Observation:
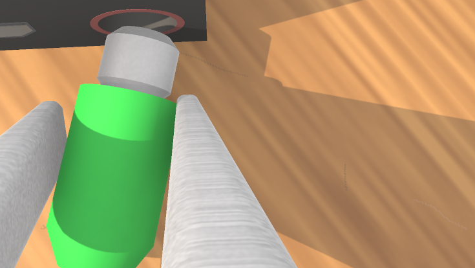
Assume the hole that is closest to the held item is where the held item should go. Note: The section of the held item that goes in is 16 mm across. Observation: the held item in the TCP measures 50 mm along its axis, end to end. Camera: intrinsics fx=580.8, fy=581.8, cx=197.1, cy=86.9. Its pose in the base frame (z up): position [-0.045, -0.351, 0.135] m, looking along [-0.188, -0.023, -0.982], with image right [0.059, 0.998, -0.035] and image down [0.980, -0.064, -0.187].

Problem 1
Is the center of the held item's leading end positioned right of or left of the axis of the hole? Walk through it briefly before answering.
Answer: Tip at [145, 34], hole at [137, 24]
Gap along the axis ≈ 1.5 mm
Pushed straight in, it lands at [145, 28]
Its miss has a component of 7.5 px right
Scale that way ≈ 4.7 px/mm
Offset = 7.5 / 4.7 = 1.6 mm
So: right
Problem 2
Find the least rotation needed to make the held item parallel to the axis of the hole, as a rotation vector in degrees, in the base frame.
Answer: [0, 0, 14]
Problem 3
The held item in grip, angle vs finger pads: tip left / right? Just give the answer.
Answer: right
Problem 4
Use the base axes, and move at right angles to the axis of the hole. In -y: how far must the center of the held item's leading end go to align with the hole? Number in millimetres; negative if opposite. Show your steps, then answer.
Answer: Move right ≈ -1.6 mm, along [0.02, 0.99, -0.12]
Move away from the camera ≈ -2.9 mm, along [0.00, -0.12, -0.99]
y: -1.6 × 0.99 + -2.9 × -0.12 = -1.2 mm
So: 1.2
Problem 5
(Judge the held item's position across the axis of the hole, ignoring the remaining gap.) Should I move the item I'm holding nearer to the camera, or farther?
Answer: I should move it nearer.
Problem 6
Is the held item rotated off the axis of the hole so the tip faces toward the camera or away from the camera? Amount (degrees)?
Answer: toward, 2 degrees
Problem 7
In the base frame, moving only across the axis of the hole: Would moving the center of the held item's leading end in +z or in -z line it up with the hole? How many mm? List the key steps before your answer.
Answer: Move right ≈ -1.6 mm, along [0.02, 0.99, -0.12]
Move away from the camera ≈ -2.9 mm, along [0.00, -0.12, -0.99]
z: -1.6 × -0.12 + -2.9 × -0.99 = 3.1 mm
So: +z, 3.1 mm
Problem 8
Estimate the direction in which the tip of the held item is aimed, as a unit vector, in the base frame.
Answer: [-0.97, 0.26, 0.01]
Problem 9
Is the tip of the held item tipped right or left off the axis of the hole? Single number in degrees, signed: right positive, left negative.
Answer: 14
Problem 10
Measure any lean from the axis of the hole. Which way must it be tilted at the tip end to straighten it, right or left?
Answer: left
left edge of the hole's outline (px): [98, 24]
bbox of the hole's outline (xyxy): [98, 11, 177, 35]
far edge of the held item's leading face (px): [145, 40]
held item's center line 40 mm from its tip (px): [103, 220]
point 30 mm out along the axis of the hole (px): [140, 167]
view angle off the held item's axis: 76 degrees
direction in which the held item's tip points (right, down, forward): [0.20, -0.97, 0.17]
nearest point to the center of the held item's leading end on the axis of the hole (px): [137, 30]
